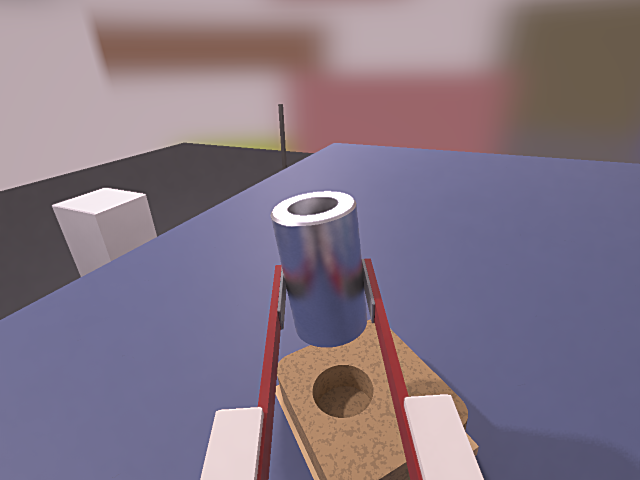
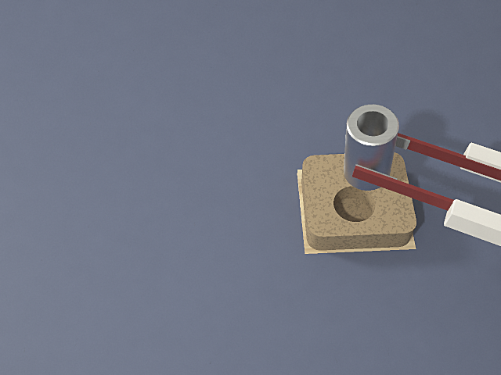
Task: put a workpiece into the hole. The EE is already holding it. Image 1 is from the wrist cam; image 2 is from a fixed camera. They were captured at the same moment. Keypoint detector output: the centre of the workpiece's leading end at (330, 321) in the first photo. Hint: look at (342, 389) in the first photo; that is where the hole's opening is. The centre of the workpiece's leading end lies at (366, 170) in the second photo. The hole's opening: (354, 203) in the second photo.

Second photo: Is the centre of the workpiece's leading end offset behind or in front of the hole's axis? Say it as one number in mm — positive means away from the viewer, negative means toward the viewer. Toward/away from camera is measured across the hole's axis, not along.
-3

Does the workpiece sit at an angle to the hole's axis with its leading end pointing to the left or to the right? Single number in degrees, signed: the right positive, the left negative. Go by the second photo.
+3

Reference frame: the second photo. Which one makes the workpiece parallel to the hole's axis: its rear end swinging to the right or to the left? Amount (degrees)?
right, 3°
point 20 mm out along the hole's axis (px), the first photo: (340, 366)
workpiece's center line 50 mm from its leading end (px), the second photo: (371, 133)
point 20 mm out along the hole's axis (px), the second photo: (357, 191)
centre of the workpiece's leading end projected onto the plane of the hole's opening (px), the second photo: (357, 207)
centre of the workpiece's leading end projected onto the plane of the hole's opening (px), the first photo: (339, 395)
